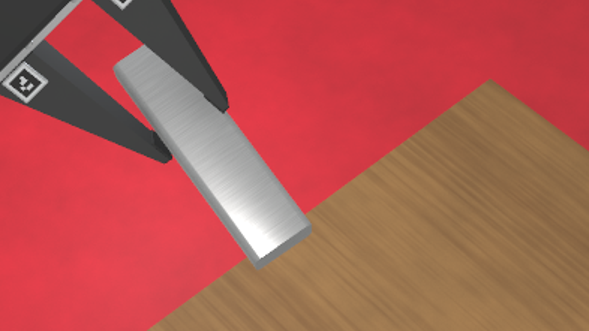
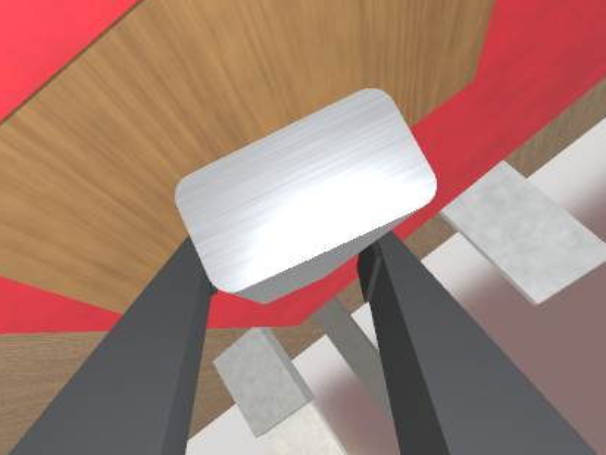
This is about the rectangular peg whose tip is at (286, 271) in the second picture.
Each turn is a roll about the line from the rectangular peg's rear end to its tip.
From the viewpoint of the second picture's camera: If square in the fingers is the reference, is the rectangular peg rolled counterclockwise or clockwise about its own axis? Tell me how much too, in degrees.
counterclockwise, 27.2°

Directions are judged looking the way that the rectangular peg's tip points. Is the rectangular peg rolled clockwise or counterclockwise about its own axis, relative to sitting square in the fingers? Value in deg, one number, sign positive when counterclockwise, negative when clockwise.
+27.2

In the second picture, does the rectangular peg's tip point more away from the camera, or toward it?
away

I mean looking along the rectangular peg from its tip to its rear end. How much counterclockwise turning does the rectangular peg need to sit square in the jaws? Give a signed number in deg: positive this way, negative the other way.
+27.2
